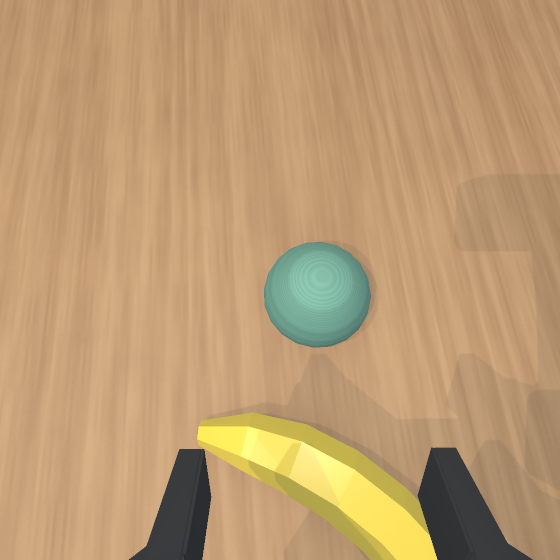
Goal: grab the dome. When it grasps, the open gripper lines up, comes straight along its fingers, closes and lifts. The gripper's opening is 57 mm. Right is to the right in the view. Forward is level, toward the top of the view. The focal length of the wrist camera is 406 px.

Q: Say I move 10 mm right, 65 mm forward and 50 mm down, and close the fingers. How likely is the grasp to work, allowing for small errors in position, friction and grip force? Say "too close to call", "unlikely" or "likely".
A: too close to call
